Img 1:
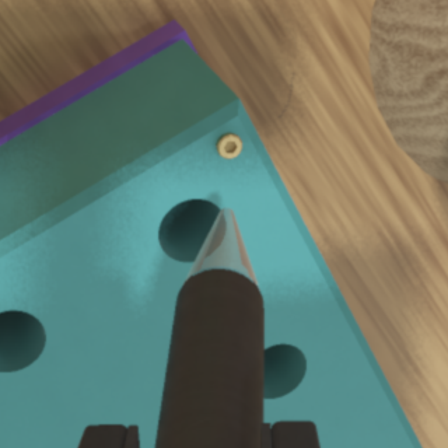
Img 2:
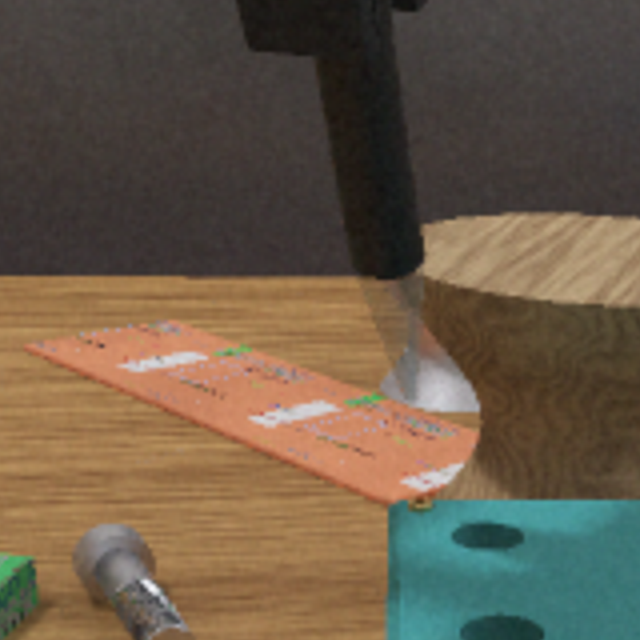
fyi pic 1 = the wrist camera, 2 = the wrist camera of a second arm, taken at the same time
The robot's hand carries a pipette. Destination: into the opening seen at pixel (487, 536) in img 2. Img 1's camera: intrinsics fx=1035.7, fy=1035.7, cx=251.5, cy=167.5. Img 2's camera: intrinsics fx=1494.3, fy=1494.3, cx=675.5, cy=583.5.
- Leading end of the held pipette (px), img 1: (226, 214)
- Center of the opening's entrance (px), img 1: (192, 230)
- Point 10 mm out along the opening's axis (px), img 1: (208, 257)
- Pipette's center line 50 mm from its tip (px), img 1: (210, 433)
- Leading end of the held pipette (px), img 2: (410, 398)
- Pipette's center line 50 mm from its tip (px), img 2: (362, 101)
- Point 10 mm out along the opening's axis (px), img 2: (488, 479)
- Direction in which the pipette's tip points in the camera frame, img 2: [0.01, 0.73, 0.68]
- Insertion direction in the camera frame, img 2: [-0.07, 0.91, 0.41]
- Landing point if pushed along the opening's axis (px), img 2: (411, 524)
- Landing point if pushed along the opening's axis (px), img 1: (188, 159)
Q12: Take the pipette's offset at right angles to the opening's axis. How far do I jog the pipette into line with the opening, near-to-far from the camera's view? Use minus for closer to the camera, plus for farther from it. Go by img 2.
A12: -5.0 mm
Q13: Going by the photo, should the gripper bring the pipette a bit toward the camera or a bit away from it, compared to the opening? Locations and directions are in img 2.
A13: A bit toward the camera, 5.0 mm.
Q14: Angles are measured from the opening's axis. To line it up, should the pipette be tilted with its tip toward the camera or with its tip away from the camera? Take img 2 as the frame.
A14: Tilt it 18° with its tip toward the camera.
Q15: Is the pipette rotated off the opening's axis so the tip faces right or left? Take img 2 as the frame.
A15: Right
